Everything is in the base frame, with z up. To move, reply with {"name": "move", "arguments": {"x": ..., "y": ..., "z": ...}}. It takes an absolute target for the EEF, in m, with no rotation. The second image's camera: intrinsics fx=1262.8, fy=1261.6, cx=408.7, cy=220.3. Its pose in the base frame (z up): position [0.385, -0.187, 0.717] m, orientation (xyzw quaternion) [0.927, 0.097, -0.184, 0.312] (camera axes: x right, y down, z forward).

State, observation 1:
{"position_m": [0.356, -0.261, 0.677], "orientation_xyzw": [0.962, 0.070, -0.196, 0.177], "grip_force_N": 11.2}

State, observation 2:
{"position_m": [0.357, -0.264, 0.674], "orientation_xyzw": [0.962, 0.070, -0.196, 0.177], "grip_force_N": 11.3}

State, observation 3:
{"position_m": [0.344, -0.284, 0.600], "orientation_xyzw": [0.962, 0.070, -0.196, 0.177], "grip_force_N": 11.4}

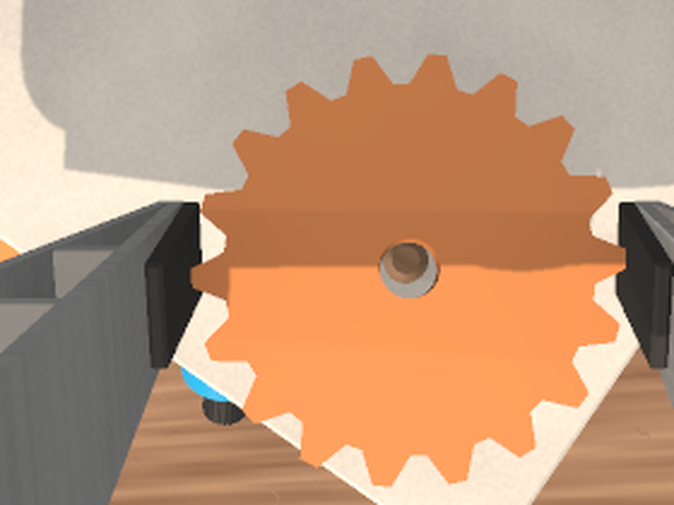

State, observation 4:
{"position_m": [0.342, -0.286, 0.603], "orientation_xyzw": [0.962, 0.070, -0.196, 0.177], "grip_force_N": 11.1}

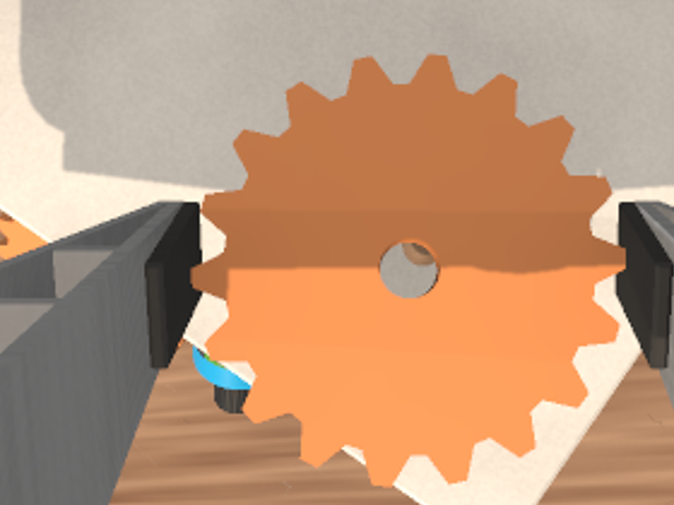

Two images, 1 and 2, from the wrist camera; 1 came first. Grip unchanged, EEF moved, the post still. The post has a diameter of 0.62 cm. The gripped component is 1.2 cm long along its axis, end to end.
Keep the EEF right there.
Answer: {"name": "move", "arguments": {"x": 0.342, "y": -0.286, "z": 0.603}}
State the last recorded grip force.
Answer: 11.1 N
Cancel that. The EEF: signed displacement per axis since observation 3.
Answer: [-0.002, -0.002, 0.003]
